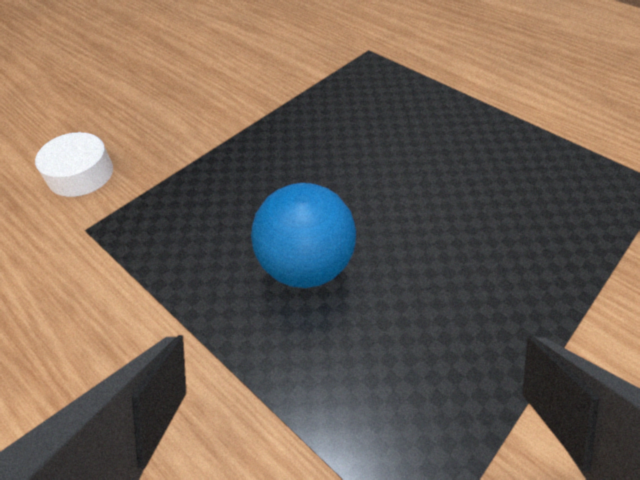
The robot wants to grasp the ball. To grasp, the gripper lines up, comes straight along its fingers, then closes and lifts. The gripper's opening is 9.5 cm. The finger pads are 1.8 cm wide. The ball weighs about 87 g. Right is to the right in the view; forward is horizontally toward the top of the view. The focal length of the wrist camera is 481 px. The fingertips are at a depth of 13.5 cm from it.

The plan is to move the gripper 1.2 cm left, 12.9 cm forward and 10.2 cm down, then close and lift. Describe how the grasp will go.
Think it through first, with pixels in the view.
Open fingertips: (239, 237) and (394, 237)
Their height above the table: 3.8 cm
Way in: clear.
The fingers overlap it by 2.5 cm from their tips.
Width at the pads: 6.1 cm
Once gripped, the pads press on it about 20° from head-on.
Weight: about 87 g
Center of mass: (303, 235)
The pads can hold that.
Answer: It's held firmly, and lifts cleanly.
